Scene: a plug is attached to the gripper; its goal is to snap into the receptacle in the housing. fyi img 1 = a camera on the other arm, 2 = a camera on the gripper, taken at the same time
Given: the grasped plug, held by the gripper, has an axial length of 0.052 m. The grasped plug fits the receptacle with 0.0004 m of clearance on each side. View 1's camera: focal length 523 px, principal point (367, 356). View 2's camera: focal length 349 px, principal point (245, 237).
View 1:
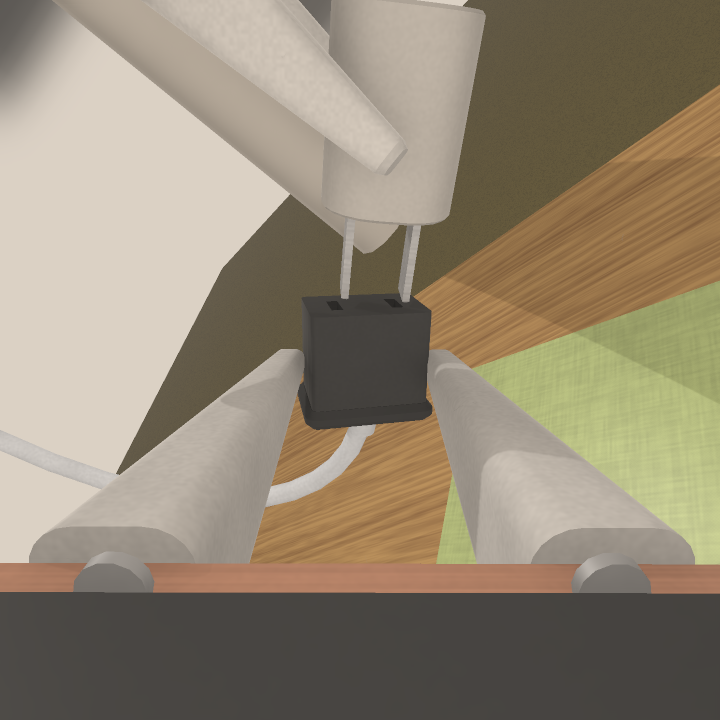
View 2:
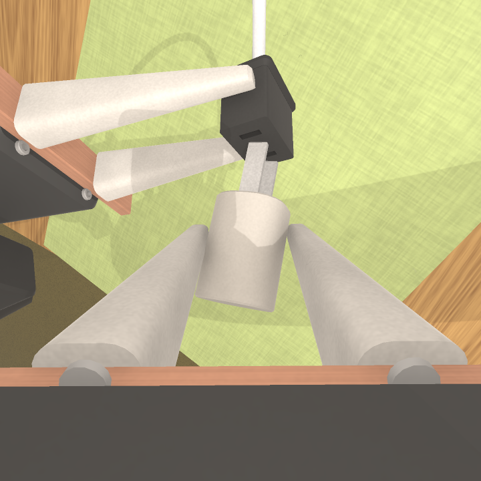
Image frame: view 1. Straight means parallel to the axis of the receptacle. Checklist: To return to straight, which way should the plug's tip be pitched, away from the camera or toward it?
The tip should be pitched 12° toward the camera.
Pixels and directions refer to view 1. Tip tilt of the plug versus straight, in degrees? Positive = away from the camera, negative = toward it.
+12°
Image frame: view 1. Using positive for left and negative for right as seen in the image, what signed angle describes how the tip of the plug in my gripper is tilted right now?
5°
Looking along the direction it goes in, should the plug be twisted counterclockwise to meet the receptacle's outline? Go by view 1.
Yes.
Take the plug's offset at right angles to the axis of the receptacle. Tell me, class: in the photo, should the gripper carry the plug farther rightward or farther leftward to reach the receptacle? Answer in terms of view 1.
It should carry it farther leftward.
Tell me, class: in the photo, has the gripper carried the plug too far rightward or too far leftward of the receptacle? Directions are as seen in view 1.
It has carried it too far rightward.
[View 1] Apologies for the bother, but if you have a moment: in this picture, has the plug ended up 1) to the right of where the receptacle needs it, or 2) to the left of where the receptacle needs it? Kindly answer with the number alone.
1
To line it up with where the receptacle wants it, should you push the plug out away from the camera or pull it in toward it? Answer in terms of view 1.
Pull in
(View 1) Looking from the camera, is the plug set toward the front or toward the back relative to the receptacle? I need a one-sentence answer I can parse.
It is set toward the back.
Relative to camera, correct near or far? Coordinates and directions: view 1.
Near
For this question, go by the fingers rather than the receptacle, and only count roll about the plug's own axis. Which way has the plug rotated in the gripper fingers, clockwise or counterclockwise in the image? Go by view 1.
Counterclockwise
